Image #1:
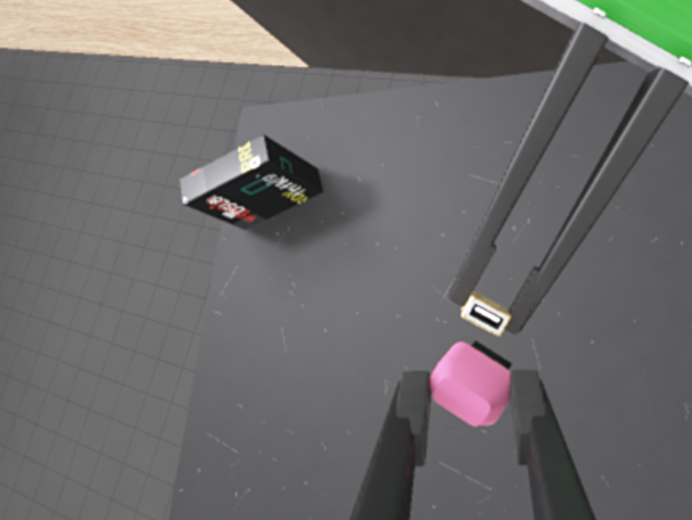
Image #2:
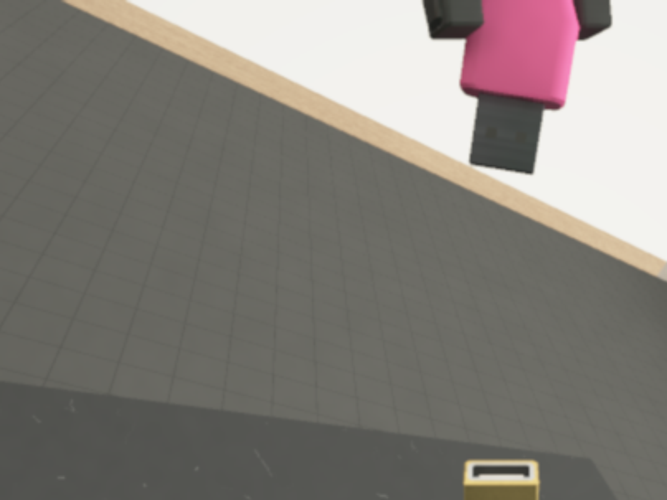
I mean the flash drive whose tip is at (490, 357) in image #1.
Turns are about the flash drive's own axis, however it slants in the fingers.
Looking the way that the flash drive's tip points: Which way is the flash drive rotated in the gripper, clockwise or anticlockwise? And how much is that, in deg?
30° clockwise
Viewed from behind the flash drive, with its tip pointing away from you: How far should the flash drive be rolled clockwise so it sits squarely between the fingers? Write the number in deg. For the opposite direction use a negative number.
-30
